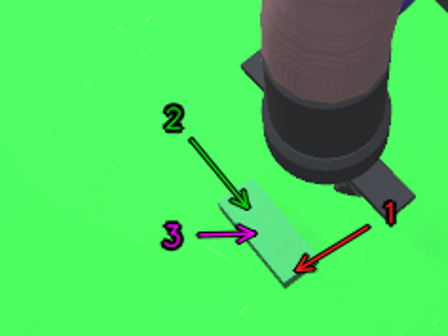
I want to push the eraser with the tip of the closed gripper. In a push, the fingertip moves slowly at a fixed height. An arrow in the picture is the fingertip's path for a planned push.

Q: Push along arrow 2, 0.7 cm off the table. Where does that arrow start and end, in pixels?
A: From [191, 139] to [247, 207]

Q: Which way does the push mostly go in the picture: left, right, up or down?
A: down

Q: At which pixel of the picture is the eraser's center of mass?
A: [268, 232]

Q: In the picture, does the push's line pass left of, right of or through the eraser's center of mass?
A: Through it

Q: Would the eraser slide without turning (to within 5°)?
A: Yes
